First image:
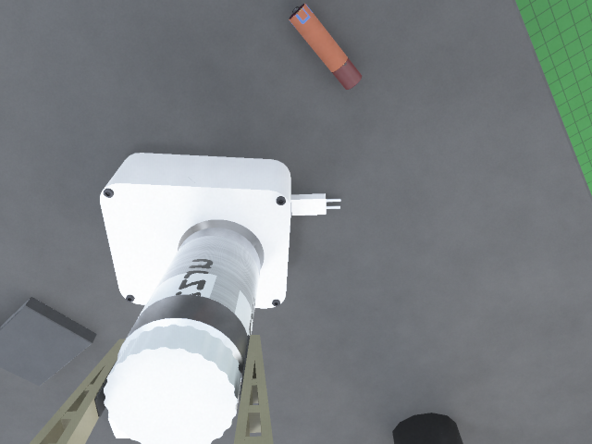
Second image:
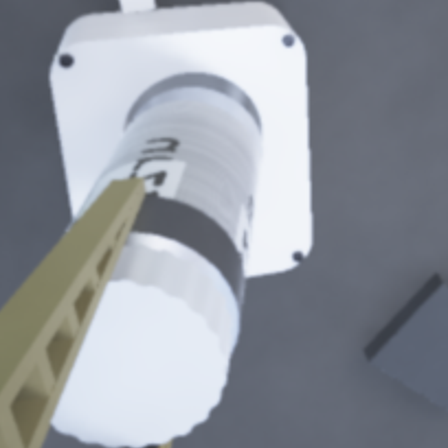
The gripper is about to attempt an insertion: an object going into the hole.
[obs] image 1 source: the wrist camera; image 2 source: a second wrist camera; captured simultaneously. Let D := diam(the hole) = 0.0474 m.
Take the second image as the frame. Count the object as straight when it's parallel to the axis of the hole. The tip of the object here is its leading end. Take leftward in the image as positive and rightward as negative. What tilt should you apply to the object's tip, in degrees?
13°
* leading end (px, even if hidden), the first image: x=218, y=264
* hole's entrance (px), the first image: x=221, y=255
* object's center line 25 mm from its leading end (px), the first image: x=210, y=288
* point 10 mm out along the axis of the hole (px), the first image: x=218, y=266
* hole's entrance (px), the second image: x=194, y=137
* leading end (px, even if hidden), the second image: x=195, y=147
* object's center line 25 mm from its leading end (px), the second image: x=182, y=184
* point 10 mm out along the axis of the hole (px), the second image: x=196, y=149
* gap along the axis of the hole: 8.4 mm
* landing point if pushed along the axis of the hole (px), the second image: x=194, y=137
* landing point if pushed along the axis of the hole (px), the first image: x=220, y=255
